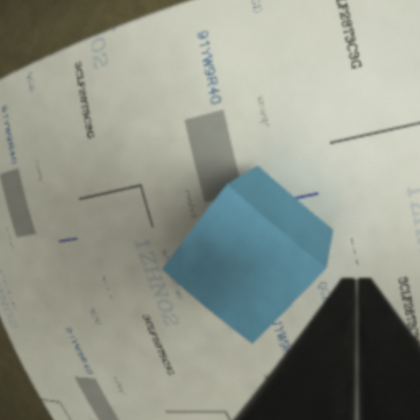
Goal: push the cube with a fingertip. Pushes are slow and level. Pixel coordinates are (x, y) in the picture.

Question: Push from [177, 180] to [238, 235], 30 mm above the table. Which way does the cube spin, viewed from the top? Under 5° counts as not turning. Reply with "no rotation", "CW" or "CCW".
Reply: no rotation
